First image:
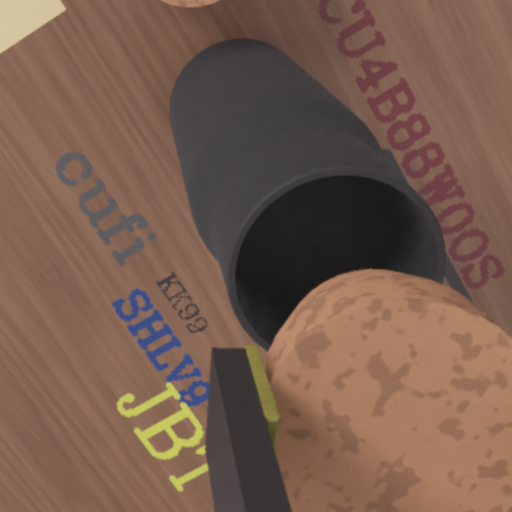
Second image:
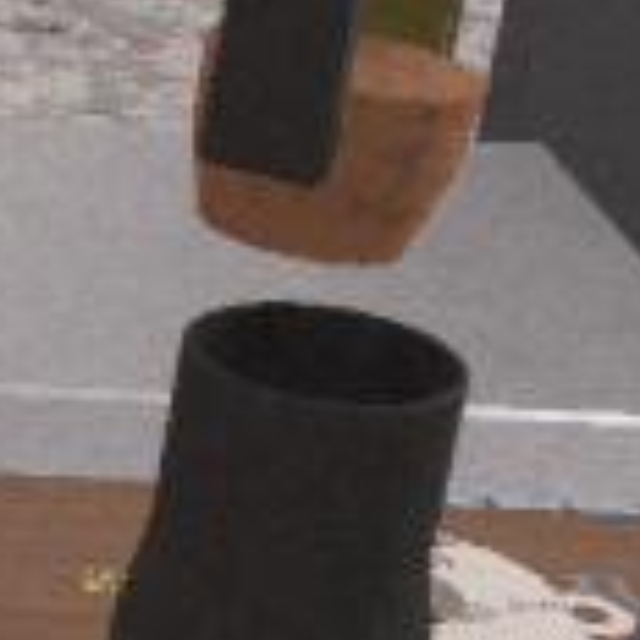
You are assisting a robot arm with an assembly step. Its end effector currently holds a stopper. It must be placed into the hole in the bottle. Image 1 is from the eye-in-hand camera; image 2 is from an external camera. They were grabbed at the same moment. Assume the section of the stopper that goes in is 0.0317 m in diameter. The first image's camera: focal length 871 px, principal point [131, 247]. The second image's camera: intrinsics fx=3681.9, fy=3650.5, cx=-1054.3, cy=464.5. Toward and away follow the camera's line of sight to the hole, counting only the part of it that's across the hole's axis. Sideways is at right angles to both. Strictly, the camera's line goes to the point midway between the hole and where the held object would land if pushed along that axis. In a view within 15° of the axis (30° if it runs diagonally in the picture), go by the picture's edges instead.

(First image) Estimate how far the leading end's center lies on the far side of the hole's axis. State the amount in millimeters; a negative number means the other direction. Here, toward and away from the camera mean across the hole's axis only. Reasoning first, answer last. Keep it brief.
The first image: leading end at [369, 350], hole at [336, 272]
The second image: leading end at [298, 232], hole at [324, 352]
Let g be the gap along the axis, d the offset away from the first image's camera, and s the offset to the right in the first image
s ≈ -1.6 mm
In the first image it looks 11.9 mm out along the axis: 0.45 g + 0.89 d + 0.01 s = 11.9
In the second image it looks 14.5 mm out along the axis: 0.93 g - 0.11 d - 0.35 s = 14.5
Solving: g = 15.6 mm, d = 5.5 mm
Answer: 5.5
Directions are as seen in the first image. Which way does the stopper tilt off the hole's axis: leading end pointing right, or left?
Right
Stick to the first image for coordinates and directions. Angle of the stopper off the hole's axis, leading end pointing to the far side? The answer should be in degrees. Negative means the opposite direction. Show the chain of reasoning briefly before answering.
Leading end at [369, 350]
20 mm back along its center line: [396, 420]
If it were straight, that would be at [412, 427]
The difference has a component of 13.6 px to the near side
At about 6.92 px/mm, that's 13.6 / 6.92 = 2.0 mm
Its tail end leans asin(2.0 / 20) = 6° that way, so its leading end points to the far side
Answer: 6
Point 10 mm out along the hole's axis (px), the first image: [352, 299]
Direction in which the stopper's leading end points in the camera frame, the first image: [0.09, -0.31, 0.95]
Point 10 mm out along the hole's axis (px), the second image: [338, 280]
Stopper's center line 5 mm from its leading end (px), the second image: [308, 195]
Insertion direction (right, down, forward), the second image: [-0.01, 0.90, 0.43]
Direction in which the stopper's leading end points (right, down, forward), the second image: [-0.12, 0.92, 0.38]
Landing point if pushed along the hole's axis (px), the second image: [277, 345]
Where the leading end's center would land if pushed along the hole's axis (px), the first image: [343, 304]
